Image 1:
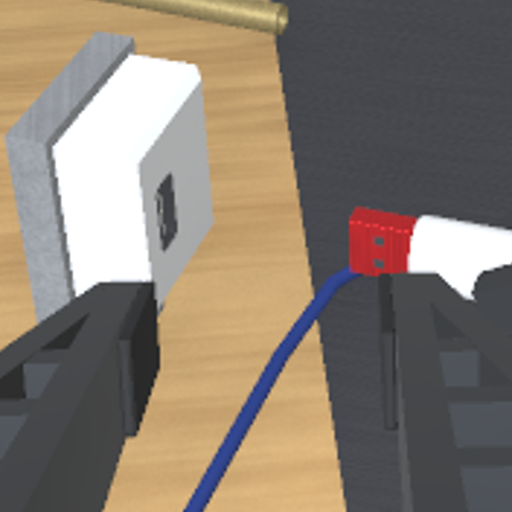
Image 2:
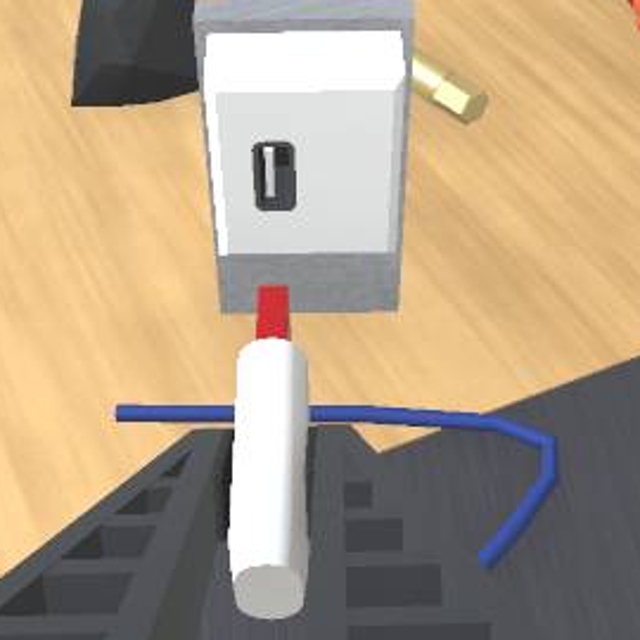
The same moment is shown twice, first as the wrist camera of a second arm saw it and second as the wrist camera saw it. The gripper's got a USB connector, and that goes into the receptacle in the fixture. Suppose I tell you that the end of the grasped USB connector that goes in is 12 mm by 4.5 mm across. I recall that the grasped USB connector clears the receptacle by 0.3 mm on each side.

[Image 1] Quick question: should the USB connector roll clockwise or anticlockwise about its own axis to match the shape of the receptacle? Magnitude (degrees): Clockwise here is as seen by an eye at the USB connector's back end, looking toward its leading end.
Clockwise, 2°
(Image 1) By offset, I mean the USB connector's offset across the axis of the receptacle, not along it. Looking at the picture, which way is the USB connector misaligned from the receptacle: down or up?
Up
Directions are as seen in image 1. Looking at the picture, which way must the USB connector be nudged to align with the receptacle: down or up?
Down
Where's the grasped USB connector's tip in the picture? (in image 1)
[352, 239]
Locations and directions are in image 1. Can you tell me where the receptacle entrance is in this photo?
[166, 212]
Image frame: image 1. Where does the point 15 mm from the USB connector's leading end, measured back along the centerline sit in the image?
[432, 254]
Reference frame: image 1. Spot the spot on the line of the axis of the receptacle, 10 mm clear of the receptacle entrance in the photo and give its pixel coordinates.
[216, 221]
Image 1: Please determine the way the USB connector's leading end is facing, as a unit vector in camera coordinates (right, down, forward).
[-0.94, -0.18, 0.28]
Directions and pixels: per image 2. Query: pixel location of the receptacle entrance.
[274, 177]
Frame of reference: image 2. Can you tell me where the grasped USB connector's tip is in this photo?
[275, 314]
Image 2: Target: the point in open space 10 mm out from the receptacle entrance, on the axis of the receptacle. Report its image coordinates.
[273, 213]
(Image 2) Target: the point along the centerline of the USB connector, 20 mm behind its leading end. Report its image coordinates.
[273, 411]
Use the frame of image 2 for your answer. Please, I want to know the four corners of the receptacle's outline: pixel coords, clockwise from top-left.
[258, 147], [288, 146], [290, 205], [261, 206]
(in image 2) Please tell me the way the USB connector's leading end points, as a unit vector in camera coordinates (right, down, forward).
[0.00, -0.72, 0.69]
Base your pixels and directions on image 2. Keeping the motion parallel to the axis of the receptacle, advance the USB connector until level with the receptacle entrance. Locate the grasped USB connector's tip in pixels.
[278, 170]
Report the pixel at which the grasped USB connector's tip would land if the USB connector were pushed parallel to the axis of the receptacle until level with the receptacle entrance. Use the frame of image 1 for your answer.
[167, 204]
